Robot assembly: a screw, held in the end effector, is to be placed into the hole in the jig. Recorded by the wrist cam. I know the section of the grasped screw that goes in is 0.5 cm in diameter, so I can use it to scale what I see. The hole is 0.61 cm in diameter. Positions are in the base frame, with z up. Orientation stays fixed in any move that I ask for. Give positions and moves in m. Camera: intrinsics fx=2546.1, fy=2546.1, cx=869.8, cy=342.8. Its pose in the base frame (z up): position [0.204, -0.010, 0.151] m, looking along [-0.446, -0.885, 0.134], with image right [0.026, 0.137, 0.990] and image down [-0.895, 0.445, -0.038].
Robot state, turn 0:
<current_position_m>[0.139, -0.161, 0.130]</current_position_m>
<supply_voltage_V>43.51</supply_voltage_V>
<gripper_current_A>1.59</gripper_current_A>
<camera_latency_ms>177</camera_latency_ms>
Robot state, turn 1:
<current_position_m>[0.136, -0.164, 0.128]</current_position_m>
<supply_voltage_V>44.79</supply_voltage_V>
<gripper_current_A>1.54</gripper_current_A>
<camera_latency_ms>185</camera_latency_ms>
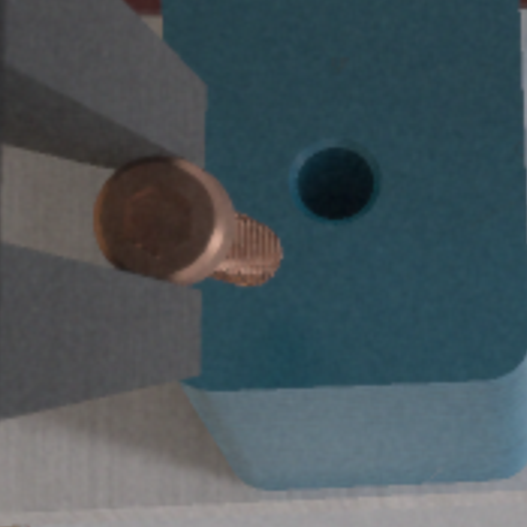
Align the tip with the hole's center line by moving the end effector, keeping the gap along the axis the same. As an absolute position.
[0.143, -0.170, 0.133]
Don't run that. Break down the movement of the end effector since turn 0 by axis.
[-0.003, -0.003, -0.002]
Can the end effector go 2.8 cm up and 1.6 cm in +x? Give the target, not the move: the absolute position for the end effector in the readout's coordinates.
[0.152, -0.164, 0.156]
